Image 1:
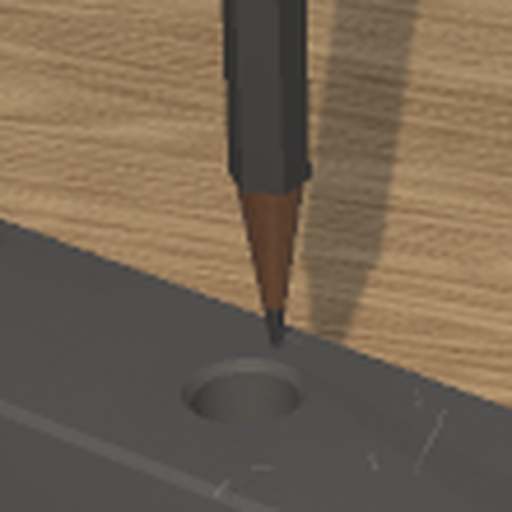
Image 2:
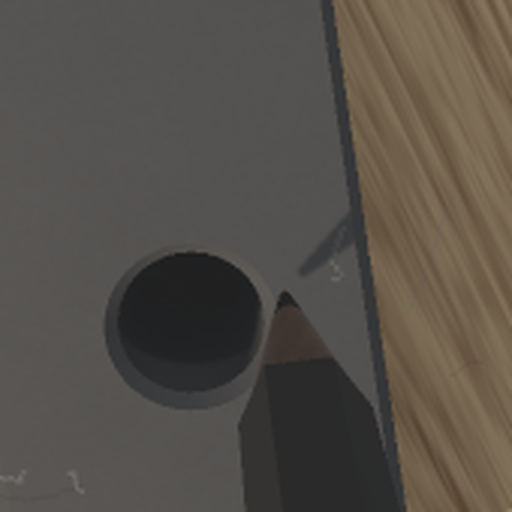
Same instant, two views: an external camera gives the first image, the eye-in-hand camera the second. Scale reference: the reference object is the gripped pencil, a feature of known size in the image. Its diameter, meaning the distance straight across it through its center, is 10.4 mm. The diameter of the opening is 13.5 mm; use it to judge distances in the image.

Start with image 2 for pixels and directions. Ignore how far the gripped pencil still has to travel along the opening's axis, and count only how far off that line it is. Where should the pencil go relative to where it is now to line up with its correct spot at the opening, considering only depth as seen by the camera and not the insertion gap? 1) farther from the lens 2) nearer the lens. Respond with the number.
1
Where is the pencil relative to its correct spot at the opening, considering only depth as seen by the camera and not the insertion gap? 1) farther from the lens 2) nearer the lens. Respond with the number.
2
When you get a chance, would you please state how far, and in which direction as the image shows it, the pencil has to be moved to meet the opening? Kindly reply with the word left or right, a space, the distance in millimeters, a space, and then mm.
left 8.8 mm
